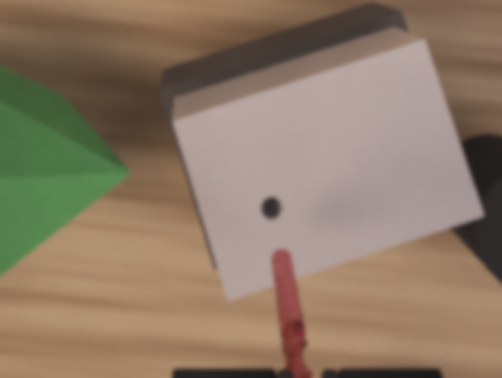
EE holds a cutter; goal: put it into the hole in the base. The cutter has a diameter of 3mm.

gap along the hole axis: 11.2 mm
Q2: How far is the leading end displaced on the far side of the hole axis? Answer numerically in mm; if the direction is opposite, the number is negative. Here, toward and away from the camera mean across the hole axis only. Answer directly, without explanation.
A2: 3.7
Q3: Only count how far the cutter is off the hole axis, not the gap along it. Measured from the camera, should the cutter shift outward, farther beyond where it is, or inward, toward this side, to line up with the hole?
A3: Inward
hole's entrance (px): [271, 208]
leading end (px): [281, 258]
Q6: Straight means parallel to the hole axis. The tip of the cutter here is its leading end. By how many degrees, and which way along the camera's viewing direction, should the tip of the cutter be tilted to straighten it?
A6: 3° toward the camera
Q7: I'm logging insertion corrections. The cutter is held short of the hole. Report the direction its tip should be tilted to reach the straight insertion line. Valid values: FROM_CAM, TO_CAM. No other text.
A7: TO_CAM
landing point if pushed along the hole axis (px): [273, 233]
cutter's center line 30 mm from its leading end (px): [295, 346]
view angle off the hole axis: 17 degrees
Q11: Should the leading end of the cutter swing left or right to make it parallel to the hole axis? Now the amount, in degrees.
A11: left, 3 degrees
